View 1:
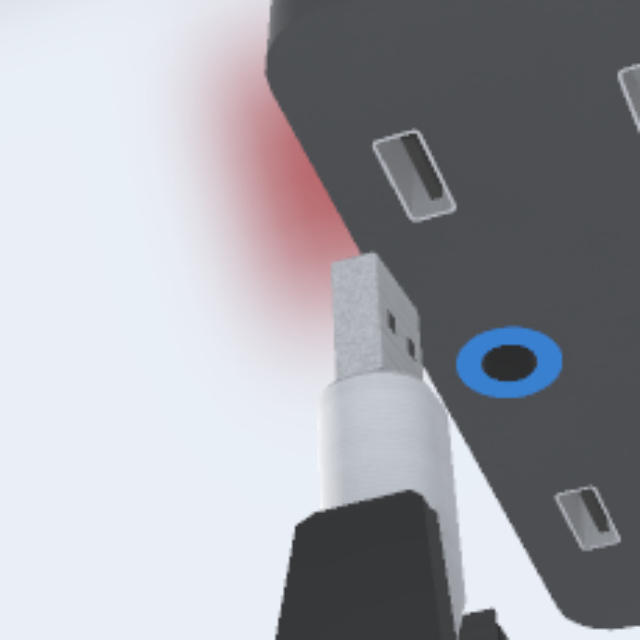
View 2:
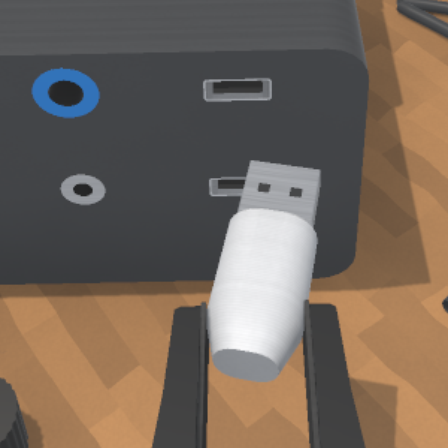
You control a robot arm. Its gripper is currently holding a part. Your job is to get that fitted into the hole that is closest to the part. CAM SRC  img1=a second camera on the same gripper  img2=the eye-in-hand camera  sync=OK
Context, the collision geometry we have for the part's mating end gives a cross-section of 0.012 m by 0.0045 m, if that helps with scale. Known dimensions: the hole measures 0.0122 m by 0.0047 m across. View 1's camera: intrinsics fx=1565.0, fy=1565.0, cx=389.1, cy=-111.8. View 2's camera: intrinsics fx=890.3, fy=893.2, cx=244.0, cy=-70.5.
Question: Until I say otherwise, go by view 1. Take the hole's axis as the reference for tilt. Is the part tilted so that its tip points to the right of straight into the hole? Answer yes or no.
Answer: no
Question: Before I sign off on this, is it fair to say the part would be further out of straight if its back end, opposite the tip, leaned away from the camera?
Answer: Yes
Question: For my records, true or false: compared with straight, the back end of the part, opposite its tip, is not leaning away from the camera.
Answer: False
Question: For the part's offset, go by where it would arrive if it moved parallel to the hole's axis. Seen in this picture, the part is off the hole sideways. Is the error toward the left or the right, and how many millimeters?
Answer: Toward the left, 4 mm
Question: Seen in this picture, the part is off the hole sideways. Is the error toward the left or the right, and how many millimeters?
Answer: Toward the left, 4 mm
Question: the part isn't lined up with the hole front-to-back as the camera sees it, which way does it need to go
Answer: back, away from the camera
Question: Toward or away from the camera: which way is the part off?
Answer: Toward the camera
